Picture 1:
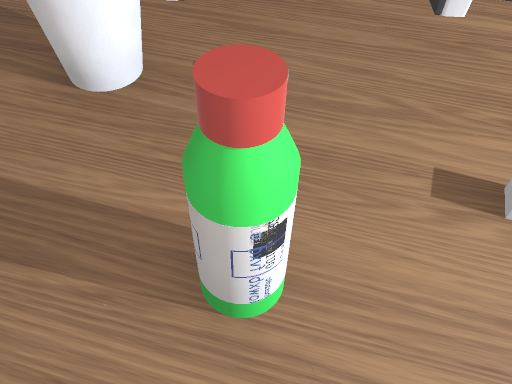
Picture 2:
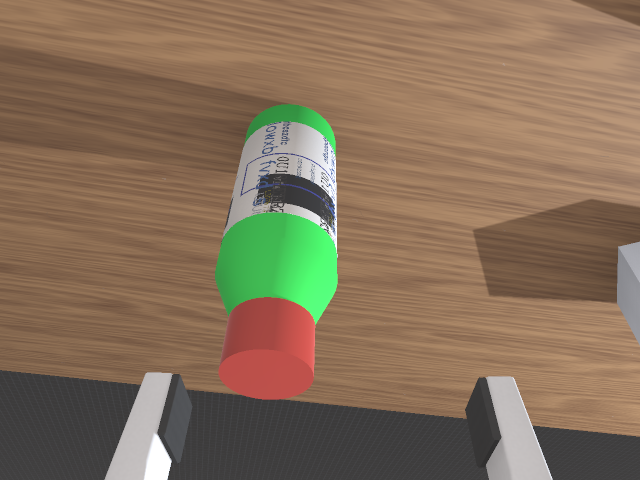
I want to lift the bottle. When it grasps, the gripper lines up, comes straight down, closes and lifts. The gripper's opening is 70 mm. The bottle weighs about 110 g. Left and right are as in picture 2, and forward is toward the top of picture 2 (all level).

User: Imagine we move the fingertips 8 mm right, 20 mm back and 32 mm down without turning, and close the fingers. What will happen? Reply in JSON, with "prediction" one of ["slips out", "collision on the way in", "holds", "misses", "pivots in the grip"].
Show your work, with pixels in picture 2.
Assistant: Open fingertips: (245, 330) and (463, 333)
Their height above the table: 106 mm
Way in: a finger hits the bottle at (236, 390).
Answer: {"prediction": "collision on the way in"}

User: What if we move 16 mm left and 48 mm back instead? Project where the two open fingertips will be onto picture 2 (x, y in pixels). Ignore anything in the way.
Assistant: (165, 465) and (387, 469)

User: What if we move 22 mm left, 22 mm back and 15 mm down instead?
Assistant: (140, 381) and (371, 383)
